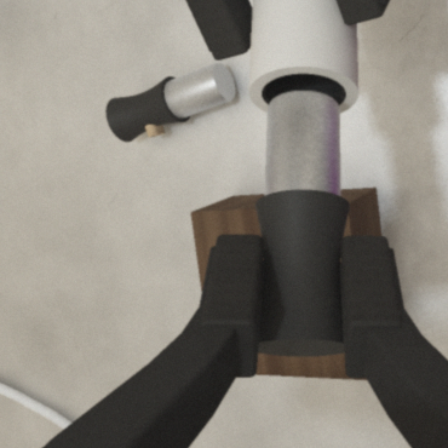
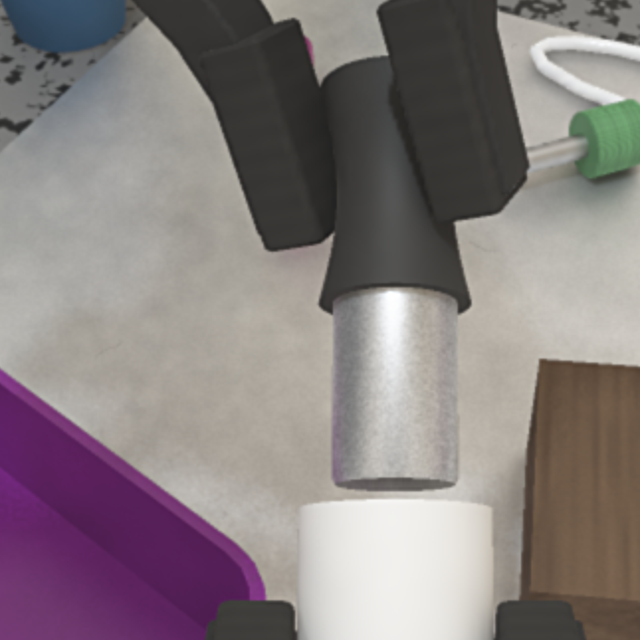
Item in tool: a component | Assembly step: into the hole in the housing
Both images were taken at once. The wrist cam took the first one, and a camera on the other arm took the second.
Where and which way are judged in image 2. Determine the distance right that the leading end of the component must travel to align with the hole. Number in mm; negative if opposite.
0.0
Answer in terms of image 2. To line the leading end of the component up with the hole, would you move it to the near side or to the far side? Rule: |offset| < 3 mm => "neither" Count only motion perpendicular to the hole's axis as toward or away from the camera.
neither
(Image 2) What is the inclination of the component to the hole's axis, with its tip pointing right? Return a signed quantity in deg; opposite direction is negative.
0
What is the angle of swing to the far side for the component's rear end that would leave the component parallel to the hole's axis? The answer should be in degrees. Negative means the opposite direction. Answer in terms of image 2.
0
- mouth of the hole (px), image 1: (303, 95)
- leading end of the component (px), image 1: (303, 107)
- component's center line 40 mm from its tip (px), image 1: (301, 304)
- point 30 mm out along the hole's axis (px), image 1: (302, 235)
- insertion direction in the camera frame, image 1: [0.00, -0.91, 0.41]
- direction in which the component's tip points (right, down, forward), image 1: [0.00, -0.91, 0.41]
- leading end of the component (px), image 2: (395, 485)
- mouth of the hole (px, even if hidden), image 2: (395, 509)
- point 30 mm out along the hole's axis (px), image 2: (395, 257)
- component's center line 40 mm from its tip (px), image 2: (395, 153)
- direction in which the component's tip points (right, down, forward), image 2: [0.00, 0.99, -0.13]
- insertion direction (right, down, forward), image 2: [0.00, 0.99, -0.13]
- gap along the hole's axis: 2.8 mm
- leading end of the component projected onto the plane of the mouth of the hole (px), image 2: (395, 509)
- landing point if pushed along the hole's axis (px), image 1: (303, 95)
